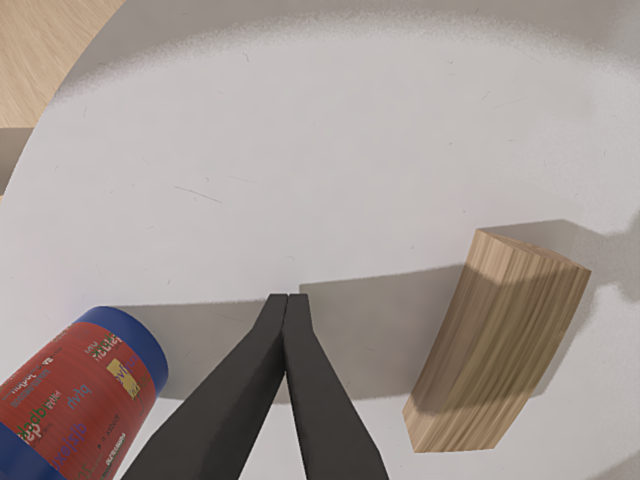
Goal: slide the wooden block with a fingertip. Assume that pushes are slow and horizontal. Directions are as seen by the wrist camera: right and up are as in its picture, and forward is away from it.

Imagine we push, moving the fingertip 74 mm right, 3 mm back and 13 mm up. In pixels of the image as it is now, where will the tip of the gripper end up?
(495, 275)

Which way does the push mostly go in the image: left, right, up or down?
right

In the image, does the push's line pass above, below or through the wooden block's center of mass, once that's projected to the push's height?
Above it

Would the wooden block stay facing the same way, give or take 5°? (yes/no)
no
